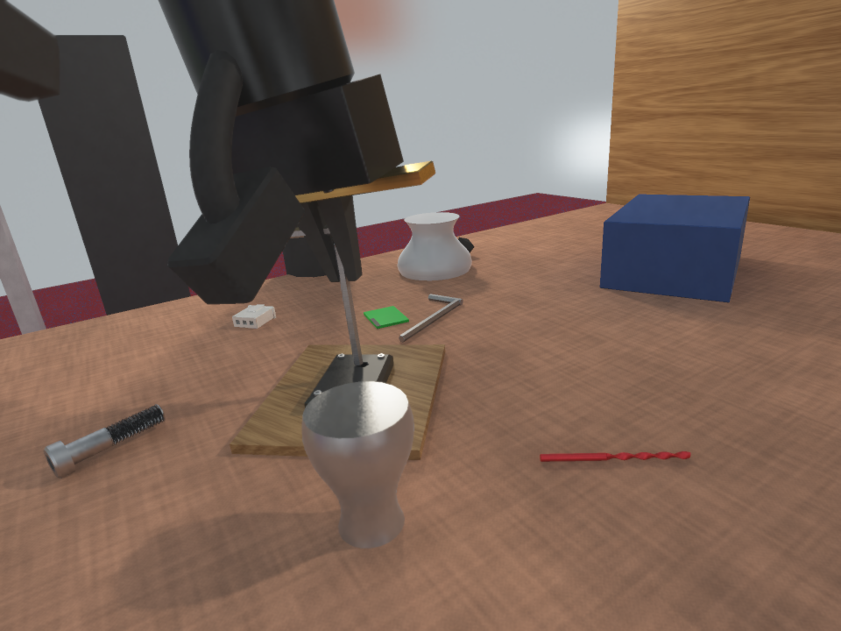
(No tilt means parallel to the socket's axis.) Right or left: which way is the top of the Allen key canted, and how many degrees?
Left, 2 degrees
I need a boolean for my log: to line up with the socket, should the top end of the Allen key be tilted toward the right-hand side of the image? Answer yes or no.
yes
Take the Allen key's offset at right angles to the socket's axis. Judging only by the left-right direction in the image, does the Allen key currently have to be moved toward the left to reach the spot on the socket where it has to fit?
No
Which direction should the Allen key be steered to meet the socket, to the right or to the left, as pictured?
It should be steered to the right.
